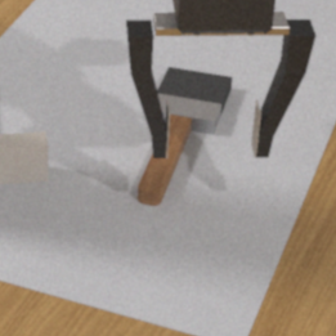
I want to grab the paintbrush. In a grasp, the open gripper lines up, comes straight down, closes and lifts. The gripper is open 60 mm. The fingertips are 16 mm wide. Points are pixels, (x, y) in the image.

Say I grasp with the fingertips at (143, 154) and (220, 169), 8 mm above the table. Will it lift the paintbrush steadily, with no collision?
Yes
